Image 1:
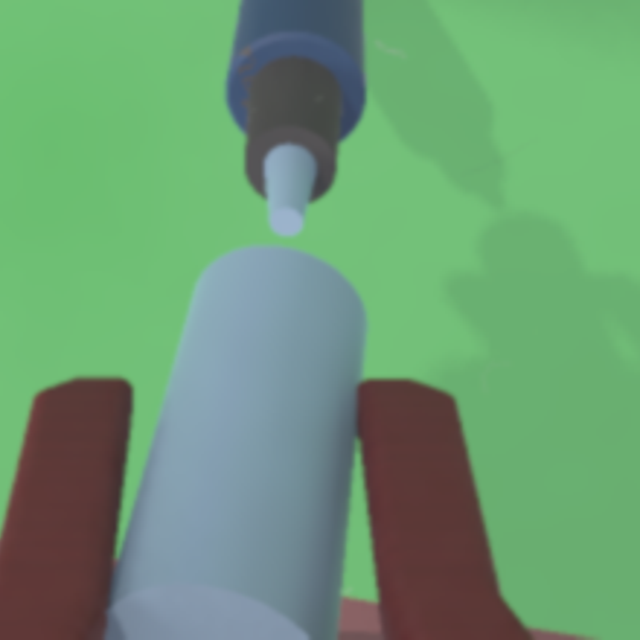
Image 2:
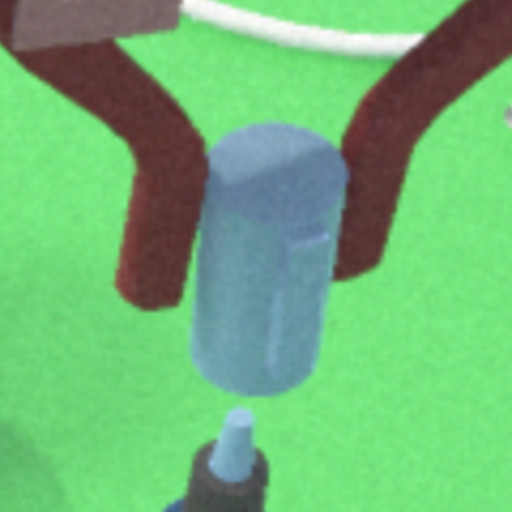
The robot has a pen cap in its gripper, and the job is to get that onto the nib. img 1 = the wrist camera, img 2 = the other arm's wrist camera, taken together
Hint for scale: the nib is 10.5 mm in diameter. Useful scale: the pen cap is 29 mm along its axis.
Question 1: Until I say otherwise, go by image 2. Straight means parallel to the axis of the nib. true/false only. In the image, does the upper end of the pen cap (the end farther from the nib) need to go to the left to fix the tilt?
false
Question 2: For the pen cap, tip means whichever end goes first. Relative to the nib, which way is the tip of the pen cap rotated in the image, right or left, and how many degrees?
Right, 3 degrees
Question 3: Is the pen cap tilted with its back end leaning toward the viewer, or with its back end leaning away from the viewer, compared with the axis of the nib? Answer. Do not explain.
toward
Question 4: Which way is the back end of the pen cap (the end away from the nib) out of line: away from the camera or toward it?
Toward it
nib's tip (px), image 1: [286, 222]
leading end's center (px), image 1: [279, 313]
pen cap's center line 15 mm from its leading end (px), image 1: [249, 470]
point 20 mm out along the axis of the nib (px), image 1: [274, 387]
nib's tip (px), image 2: [240, 417]
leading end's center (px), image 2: [254, 348]
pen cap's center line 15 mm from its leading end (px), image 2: [264, 261]
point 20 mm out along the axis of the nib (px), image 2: [263, 295]
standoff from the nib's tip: 12 mm
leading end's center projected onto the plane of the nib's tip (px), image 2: [240, 418]
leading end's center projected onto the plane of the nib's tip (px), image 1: [285, 224]
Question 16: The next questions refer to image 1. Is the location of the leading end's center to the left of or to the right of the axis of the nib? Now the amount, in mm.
0 mm
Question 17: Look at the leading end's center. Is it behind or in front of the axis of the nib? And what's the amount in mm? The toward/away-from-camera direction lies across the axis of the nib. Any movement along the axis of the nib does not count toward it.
0 mm
